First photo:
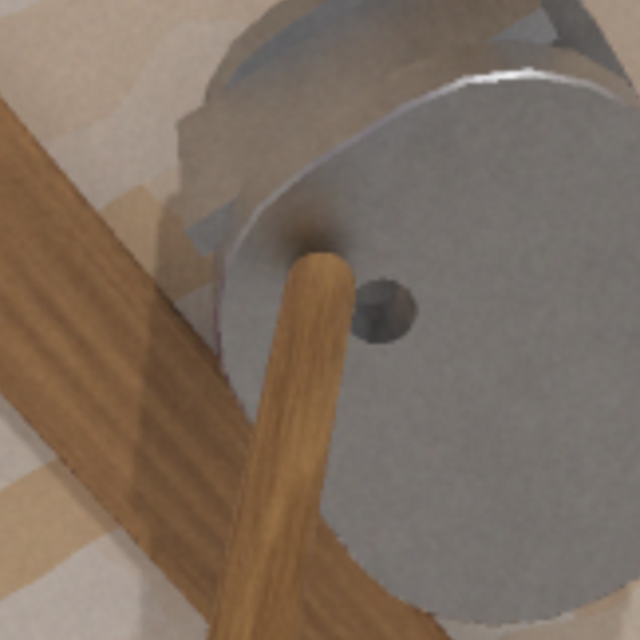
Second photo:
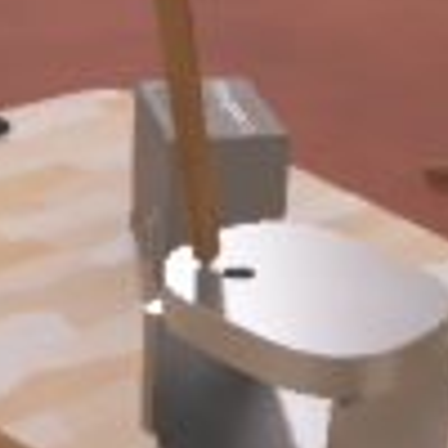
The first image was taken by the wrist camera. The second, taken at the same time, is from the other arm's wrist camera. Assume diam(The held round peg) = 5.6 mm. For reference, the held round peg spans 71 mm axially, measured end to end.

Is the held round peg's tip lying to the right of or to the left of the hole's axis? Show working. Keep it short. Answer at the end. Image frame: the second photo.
Tip at (207, 261), hole at (238, 273)
Gap along the axis ≈ 0.5 mm
Pushed straight in, it lands at (207, 264)
Its miss has a component of 32.2 px left
Scale that way ≈ 5.66 px/mm
Offset = 32.2 / 5.66 = 5.7 mm
=> left

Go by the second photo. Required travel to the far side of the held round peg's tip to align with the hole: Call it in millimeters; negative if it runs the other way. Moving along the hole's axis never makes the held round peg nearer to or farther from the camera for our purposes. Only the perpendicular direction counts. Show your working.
The second photo: tip at (207, 261), hole at (238, 273)
The first photo: tip at (324, 269), hole at (380, 312)
Let g be the gap along the axis, d the offset away from the second photo's camera, and s the offset to the right in the second photo
s ≈ -5.7 mm
In the second photo it looks 1.7 mm out along the axis: 0.89 g + 0.45 d + 0.01 s = 1.7
In the first photo it looks -4.4 mm out along the axis: 0.45 g - 0.77 d + 0.45 s = -4.4
Solving: g = 0.6 mm, d = 2.7 mm
=> -2.7

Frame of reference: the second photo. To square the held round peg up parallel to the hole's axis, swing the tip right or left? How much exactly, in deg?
8° left

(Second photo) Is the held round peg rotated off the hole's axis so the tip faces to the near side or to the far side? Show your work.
If it were straight, the held round peg would be seen about 64° from end-on
It's seen about 55° from end-on
Its back end leans 64 - 55 = 9° to the near side, so its tip points to the far side
=> far side

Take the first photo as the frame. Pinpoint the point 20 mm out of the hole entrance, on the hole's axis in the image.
(410, 431)

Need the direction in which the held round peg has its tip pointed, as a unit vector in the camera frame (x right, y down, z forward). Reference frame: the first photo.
[0.14, -0.57, 0.81]

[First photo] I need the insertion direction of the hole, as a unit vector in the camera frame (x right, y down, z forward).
[-0.05, -0.48, 0.88]

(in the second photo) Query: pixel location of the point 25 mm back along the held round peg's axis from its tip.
(191, 140)

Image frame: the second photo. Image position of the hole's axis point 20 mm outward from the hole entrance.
(245, 167)

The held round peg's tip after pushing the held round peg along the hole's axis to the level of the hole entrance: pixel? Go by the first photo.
(324, 266)

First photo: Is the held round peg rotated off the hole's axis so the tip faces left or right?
right

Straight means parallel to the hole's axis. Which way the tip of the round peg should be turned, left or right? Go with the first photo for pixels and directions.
It should be turned to the left.
